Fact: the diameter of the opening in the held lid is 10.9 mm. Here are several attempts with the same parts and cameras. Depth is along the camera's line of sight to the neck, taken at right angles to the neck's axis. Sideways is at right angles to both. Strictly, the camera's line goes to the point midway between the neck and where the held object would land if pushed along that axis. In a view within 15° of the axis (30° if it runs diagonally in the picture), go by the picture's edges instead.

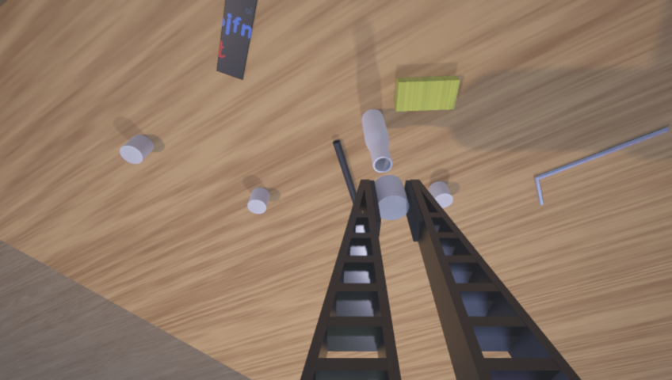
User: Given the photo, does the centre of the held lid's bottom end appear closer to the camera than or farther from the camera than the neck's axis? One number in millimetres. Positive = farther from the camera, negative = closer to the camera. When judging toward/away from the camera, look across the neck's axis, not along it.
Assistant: 0.0

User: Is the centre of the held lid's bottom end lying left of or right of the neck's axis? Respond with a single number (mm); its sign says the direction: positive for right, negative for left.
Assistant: 0.0

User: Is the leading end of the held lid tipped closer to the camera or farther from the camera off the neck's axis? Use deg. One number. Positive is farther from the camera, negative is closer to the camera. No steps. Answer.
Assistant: 0

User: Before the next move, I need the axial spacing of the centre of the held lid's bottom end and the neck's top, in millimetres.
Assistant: 19.0

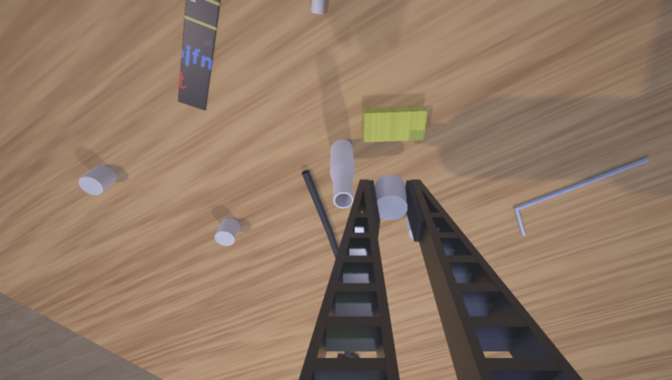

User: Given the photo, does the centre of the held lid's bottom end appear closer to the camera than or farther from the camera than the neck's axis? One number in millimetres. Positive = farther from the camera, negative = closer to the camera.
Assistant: -5.5

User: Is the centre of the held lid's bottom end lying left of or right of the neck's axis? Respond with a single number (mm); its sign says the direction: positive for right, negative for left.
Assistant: +23.2

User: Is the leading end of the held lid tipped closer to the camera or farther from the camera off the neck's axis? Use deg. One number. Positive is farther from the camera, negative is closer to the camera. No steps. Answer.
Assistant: -2

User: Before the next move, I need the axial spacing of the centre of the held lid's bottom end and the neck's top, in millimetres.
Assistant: 1.8

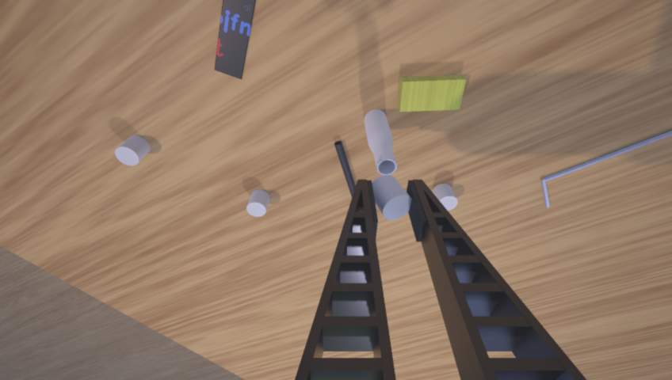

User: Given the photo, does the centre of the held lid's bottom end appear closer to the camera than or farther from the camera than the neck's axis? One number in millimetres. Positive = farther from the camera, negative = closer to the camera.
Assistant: +1.1

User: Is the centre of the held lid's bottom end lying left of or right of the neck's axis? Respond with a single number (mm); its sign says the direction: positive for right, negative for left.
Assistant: -4.0

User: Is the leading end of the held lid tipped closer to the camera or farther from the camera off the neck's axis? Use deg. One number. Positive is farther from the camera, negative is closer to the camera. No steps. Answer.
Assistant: -7

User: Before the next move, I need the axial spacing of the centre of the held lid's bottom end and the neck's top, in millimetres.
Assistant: 13.5

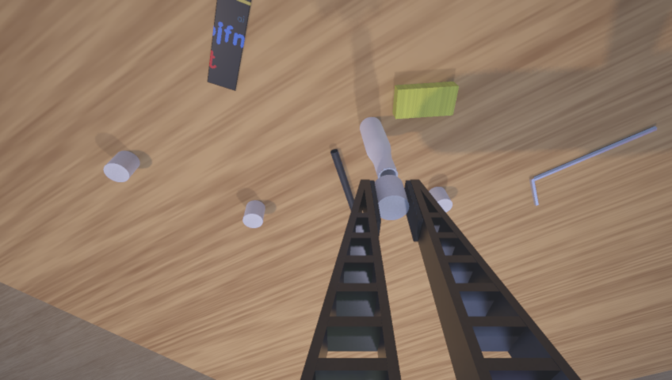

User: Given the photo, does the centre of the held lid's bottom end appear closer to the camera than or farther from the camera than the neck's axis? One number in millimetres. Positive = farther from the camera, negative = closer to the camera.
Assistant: -2.9

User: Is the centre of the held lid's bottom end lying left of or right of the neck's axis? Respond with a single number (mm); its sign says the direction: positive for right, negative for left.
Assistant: -1.9

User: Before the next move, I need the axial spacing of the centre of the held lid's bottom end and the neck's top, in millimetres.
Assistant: 11.5

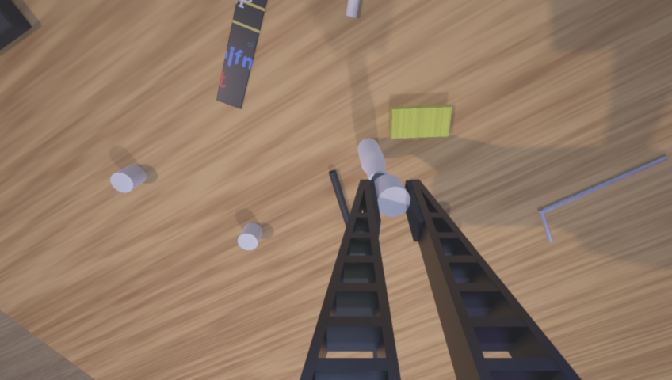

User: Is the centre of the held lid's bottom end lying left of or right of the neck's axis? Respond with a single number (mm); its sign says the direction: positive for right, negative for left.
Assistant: +2.2

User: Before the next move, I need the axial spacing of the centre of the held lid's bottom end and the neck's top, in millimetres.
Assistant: 9.2

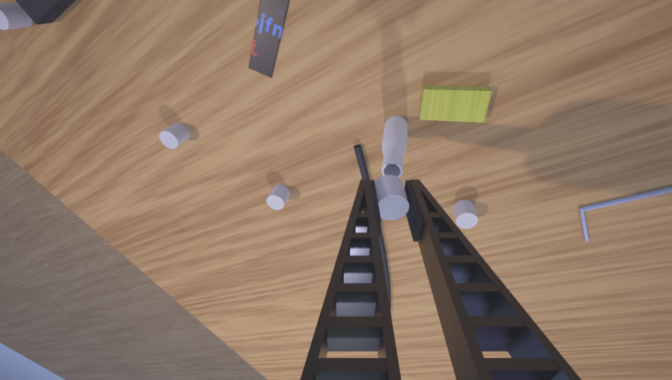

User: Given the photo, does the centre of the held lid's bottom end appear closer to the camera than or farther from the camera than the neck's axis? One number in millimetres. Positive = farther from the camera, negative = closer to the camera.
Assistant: +1.4

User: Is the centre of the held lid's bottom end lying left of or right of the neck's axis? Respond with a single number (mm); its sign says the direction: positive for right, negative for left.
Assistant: -1.4

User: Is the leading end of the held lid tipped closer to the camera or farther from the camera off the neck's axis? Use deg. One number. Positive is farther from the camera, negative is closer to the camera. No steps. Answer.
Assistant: -2

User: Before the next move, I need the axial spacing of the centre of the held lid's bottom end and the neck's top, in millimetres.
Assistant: 12.0

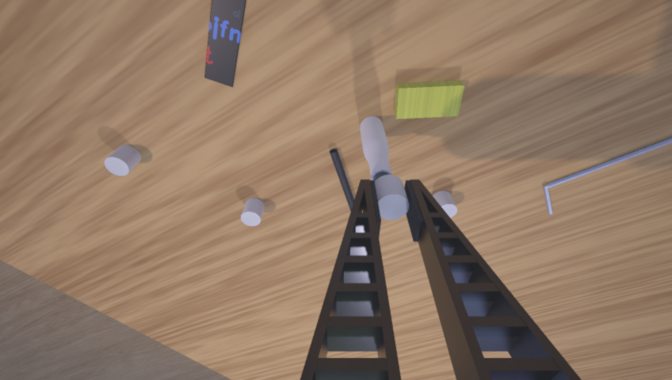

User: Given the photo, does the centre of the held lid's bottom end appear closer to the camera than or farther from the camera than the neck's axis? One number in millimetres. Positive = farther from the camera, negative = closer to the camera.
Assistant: +1.7

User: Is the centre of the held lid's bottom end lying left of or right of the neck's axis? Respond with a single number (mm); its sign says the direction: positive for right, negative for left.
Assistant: +1.9

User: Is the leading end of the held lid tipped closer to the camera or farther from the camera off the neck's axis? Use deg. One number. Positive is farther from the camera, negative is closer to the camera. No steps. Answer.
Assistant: +2

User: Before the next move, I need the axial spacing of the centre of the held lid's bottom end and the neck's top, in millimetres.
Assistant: 5.2
